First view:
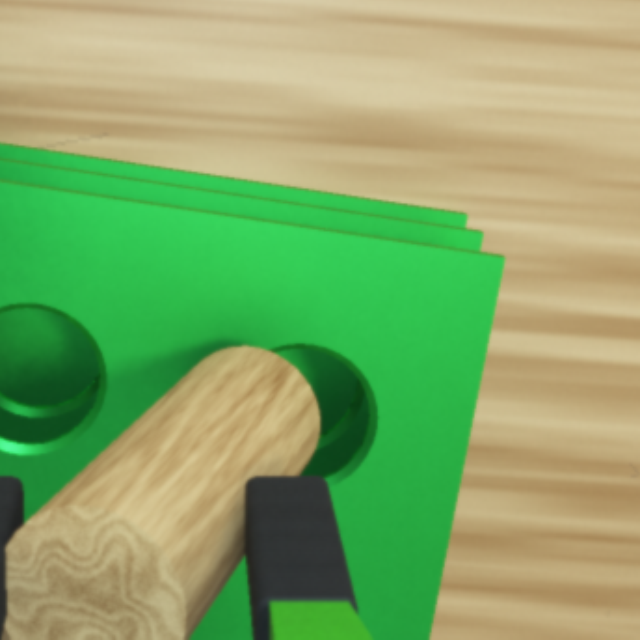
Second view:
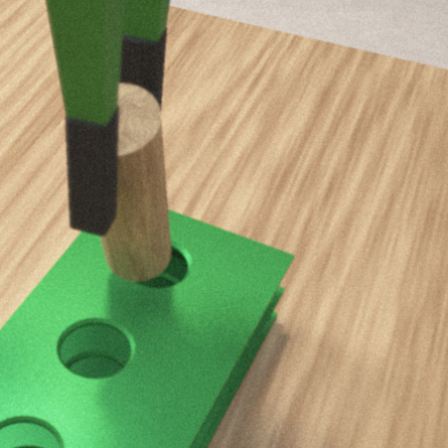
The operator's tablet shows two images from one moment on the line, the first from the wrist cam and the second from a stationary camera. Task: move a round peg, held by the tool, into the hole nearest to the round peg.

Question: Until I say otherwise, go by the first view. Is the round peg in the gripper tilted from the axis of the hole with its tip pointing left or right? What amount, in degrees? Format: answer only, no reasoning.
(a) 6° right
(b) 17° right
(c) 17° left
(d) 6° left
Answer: b
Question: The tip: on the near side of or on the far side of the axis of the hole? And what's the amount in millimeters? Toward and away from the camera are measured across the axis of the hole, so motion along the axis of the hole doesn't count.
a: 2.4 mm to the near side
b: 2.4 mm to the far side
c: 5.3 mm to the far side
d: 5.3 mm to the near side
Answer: d
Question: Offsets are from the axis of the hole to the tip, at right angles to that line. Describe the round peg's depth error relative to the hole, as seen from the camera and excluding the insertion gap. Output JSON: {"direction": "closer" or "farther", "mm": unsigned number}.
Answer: {"direction": "closer", "mm": 5.3}
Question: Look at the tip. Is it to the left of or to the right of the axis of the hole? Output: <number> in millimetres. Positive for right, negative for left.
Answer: -7.1
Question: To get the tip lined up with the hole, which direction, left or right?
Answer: right
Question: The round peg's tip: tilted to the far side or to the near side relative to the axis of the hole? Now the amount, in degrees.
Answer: far side, 5°
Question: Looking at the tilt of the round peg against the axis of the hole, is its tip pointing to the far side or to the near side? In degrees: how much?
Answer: far side, 5°
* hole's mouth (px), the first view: (299, 419)
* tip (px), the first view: (248, 417)
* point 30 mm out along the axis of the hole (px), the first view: (317, 501)
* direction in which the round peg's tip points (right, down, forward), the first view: [0.30, -0.16, 0.94]
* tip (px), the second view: (138, 251)
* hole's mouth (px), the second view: (156, 262)
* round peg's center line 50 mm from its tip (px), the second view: (121, 148)
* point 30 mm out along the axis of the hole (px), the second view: (162, 188)
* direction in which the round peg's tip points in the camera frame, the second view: [0.11, 0.37, 0.92]
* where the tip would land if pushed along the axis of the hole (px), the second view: (136, 275)
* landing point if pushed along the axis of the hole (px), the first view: (245, 393)
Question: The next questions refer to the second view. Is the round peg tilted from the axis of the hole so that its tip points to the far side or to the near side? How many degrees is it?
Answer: far side, 17°
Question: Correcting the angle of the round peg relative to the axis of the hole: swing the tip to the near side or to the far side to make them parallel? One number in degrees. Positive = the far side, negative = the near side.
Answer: -17
